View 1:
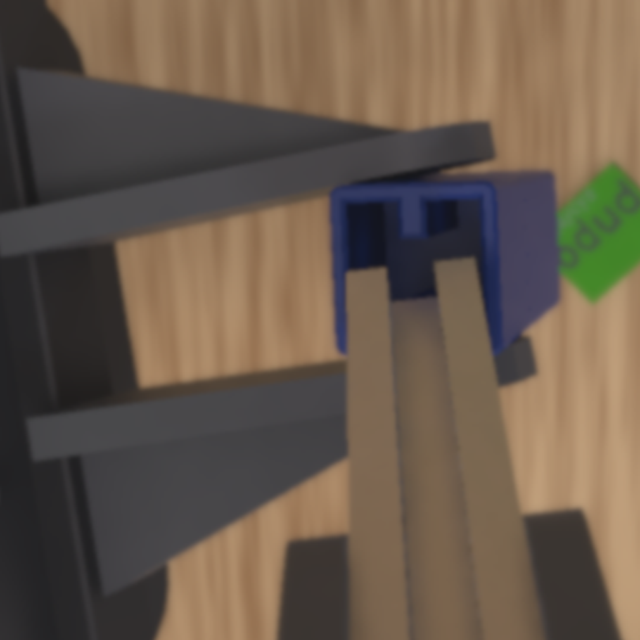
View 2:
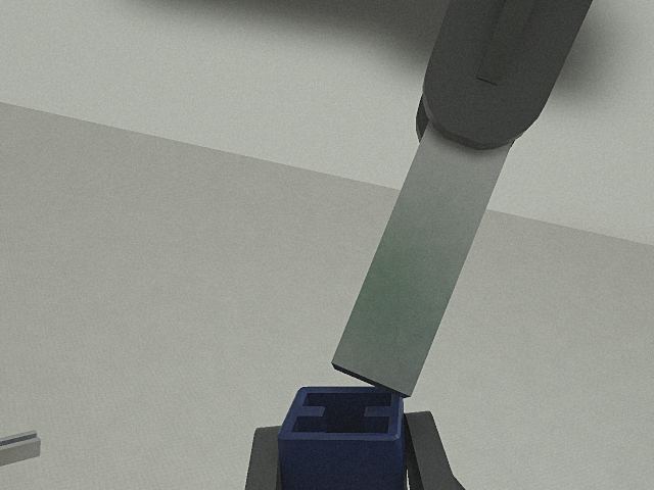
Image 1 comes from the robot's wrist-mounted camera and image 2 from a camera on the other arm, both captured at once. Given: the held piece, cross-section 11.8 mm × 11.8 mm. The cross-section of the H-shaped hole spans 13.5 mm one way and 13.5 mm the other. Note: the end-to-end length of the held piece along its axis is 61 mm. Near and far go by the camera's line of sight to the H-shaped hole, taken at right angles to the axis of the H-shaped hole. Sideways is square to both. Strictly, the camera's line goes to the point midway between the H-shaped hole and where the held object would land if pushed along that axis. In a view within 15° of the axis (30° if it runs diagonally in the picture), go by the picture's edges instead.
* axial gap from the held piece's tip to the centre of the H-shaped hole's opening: 4.3 mm
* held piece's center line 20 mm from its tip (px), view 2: (419, 252)
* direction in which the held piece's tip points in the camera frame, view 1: [-0.03, -0.40, 0.92]
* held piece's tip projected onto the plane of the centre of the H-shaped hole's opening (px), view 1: (427, 310)
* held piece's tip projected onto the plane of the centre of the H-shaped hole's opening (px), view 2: (371, 405)

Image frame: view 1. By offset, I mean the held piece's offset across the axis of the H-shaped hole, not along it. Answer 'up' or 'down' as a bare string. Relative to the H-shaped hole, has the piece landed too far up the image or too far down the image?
down

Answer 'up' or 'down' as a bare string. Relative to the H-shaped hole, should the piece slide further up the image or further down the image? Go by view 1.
up
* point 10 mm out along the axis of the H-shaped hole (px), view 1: (386, 281)
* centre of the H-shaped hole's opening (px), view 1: (413, 270)
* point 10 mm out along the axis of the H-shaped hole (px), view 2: (339, 344)
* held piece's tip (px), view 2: (369, 378)

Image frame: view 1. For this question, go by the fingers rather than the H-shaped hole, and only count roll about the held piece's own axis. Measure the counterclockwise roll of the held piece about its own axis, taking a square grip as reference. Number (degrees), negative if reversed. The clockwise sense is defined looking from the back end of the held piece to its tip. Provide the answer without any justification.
0

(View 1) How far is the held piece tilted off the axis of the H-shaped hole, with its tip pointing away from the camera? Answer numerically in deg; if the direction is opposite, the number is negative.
5

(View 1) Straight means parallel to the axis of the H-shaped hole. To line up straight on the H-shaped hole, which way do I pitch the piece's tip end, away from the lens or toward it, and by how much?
Toward the lens, 5°
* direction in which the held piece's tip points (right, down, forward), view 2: [-0.38, 0.93, -0.03]

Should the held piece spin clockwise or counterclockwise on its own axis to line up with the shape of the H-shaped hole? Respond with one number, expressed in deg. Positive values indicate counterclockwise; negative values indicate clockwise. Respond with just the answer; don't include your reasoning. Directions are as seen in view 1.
-1
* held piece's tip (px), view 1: (416, 315)
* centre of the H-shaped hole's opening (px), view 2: (343, 408)

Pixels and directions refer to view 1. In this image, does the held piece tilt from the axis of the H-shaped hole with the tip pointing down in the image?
no
